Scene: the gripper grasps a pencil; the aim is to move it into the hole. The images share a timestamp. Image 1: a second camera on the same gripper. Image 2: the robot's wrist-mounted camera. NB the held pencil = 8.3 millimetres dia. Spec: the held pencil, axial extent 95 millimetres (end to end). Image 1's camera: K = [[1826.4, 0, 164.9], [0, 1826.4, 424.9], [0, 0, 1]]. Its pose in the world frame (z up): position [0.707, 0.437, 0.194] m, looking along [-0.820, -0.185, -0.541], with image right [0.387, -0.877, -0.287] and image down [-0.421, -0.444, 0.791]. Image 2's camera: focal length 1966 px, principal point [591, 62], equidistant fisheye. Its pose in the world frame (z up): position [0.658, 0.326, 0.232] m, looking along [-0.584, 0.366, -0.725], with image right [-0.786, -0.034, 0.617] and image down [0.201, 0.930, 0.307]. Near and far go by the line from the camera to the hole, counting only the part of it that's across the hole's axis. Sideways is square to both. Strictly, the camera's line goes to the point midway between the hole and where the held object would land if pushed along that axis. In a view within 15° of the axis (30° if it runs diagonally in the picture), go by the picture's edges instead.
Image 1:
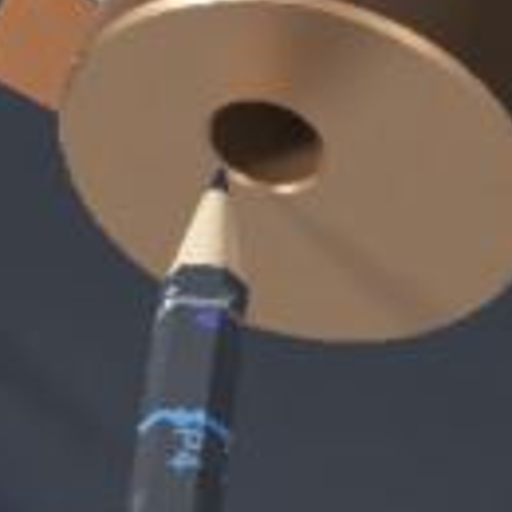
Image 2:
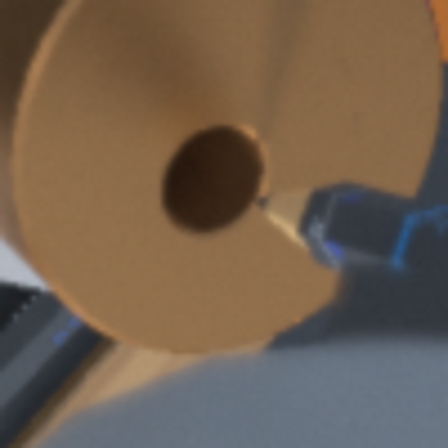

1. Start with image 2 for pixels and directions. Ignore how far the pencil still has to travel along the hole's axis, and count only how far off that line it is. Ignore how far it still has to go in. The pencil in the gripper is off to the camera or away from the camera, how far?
Away from the camera, 4.4 mm.

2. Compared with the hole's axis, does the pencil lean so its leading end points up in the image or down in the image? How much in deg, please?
down, 11°

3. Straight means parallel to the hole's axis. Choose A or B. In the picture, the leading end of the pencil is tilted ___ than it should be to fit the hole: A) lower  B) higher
A
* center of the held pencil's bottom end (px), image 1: [221, 170]
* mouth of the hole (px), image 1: [265, 147]
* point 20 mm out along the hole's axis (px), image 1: [208, 304]
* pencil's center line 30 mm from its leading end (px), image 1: [182, 447]
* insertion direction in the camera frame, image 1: [0.29, -0.79, 0.54]
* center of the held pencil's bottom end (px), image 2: [259, 201]
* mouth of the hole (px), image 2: [216, 181]
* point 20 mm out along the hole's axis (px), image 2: [320, 259]
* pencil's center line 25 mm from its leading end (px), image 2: [409, 244]
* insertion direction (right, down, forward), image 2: [-0.62, -0.31, 0.72]
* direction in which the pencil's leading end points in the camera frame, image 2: [-0.66, -0.10, 0.74]
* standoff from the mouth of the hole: 1.9 mm
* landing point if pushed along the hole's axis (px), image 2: [250, 194]
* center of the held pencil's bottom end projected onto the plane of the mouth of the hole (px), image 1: [226, 156]

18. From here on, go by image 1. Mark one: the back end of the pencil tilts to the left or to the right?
right

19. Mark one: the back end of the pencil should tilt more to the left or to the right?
left
